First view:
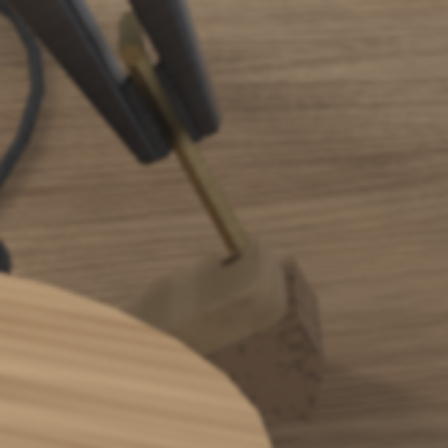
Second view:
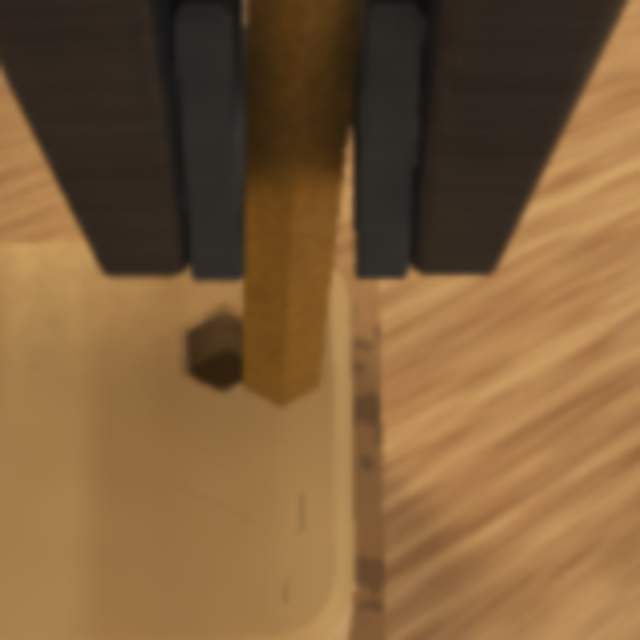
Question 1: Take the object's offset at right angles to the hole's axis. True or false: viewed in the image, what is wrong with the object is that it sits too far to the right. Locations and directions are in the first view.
True
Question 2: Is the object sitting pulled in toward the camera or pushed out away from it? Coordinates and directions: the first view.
Pulled in toward the camera, 3.1 mm.
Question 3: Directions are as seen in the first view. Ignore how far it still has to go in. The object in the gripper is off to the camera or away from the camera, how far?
To the camera, 3.1 mm.
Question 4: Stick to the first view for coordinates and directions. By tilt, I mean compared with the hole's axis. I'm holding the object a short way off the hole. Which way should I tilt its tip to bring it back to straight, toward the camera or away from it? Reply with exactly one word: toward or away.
toward
